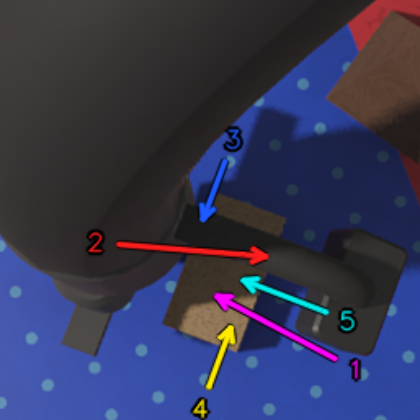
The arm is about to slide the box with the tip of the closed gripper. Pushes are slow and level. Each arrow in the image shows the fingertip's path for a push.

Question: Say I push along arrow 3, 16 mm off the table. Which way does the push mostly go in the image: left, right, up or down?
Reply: down

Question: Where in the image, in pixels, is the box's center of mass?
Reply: (224, 272)

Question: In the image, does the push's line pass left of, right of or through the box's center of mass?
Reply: Left of it

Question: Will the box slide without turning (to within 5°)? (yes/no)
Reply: no
